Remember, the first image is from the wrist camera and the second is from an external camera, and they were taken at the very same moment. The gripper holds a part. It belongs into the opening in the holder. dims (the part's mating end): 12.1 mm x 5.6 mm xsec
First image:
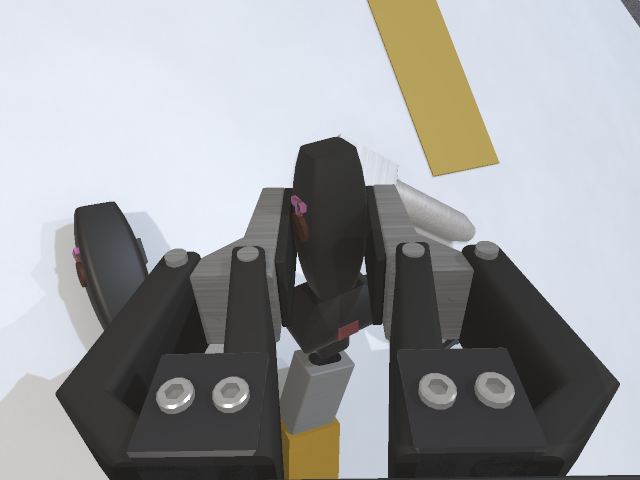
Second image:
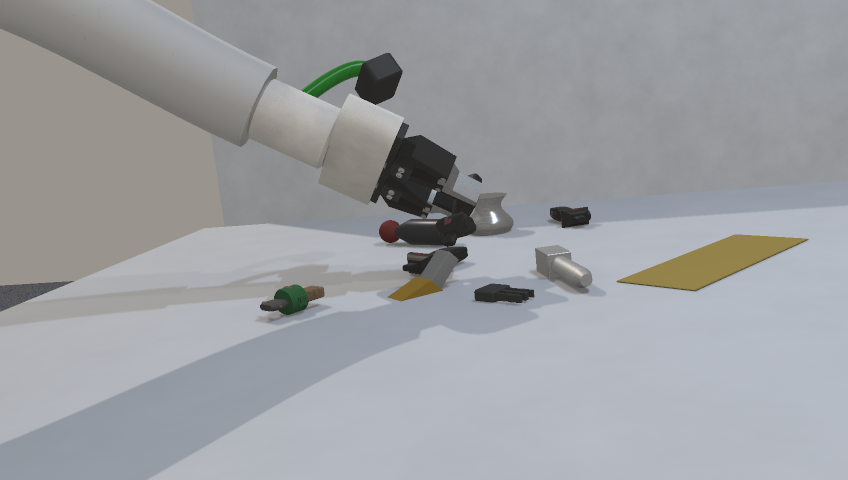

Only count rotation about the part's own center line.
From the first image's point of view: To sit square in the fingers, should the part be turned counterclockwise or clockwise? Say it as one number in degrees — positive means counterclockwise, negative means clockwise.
-30
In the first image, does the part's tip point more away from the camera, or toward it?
Away
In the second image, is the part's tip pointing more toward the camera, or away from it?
Toward
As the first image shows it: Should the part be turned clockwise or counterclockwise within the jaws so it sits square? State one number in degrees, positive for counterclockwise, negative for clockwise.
-30
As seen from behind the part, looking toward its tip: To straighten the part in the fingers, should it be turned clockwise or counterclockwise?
Clockwise
